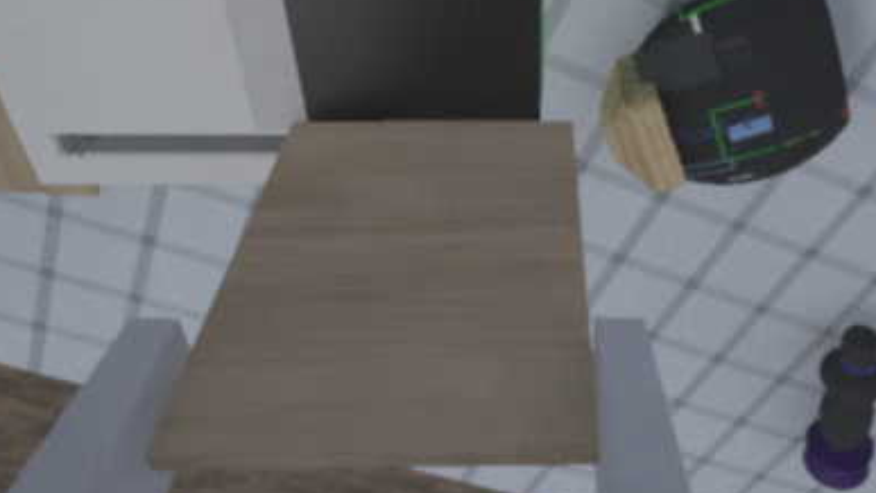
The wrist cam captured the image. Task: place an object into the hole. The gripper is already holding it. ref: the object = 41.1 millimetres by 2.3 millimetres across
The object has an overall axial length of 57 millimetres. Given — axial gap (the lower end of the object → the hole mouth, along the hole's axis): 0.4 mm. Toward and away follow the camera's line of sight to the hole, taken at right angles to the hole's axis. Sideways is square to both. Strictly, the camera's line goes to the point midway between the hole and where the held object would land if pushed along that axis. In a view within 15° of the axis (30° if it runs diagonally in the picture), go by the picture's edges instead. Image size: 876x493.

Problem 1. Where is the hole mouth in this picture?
(199, 145)
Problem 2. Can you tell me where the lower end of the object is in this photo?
(434, 127)
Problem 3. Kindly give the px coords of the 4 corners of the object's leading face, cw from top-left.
(292, 121), (572, 120), (572, 133), (295, 133)
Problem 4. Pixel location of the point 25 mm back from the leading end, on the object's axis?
(414, 236)
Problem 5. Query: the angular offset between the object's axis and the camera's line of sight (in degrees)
33°
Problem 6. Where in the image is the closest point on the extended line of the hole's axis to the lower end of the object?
(198, 147)
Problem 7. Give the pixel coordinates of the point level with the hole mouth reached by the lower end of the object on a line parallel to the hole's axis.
(434, 125)
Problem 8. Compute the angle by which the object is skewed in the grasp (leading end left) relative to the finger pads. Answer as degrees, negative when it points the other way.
1
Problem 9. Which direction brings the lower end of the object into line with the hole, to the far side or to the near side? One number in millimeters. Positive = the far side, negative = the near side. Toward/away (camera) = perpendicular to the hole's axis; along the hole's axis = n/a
19
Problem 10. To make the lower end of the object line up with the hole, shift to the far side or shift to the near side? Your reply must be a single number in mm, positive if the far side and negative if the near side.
19
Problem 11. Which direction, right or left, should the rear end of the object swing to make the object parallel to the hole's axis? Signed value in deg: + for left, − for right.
1
